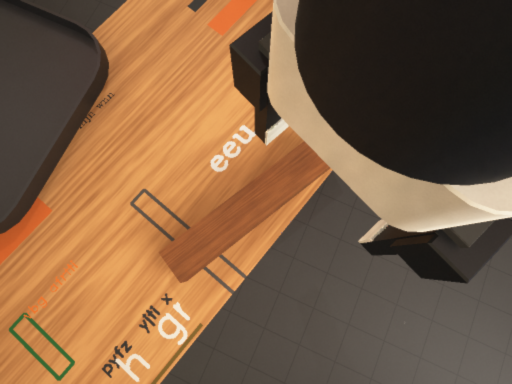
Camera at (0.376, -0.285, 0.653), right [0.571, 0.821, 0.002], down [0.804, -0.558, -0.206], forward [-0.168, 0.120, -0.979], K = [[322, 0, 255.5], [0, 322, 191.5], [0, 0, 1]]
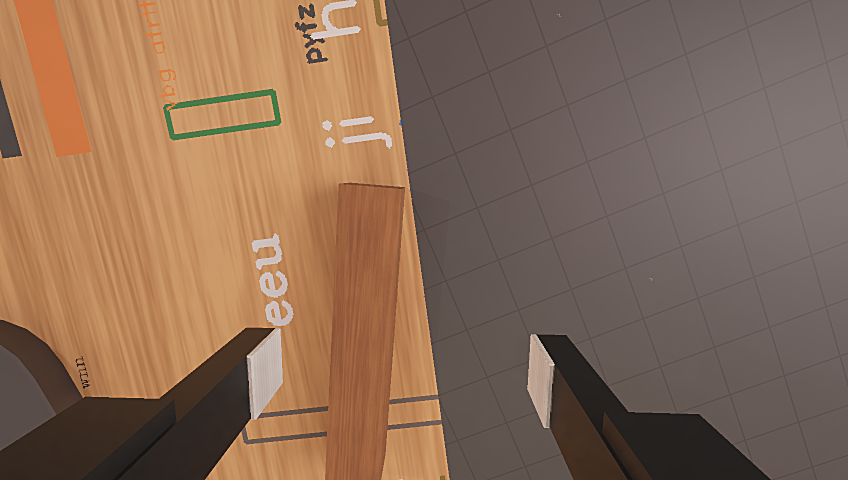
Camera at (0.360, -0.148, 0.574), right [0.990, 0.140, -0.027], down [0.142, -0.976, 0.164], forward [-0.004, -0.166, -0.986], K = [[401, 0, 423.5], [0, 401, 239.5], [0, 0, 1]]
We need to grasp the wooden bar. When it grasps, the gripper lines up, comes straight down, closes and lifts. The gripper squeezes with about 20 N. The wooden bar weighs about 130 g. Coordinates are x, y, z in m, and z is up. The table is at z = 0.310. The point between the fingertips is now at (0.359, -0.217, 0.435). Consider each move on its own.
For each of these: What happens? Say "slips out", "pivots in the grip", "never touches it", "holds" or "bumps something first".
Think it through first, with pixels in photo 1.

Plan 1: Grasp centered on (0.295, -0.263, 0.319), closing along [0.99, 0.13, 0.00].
Open fingertips: (201, 154) and (257, 215)
Their height above the table: 0.009 m
Way in: a finger hits the wooden bar at (250, 221).
Answer: bumps something first

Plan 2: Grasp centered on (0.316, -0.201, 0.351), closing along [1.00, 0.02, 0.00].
Open fingertips: (263, 124) and (319, 196)
Their height above the table: 0.041 m
Way in: clear.
Between the pads: nothing. They close 0.010 m short of it.
Answer: never touches it

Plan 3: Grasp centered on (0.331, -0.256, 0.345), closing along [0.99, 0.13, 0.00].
Open fingertips: (223, 170) and (285, 238)
Their height above the table: 0.035 m
Way in: clear.
Between the pads: nothing. They close 0.004 m short of it.
Answer: never touches it
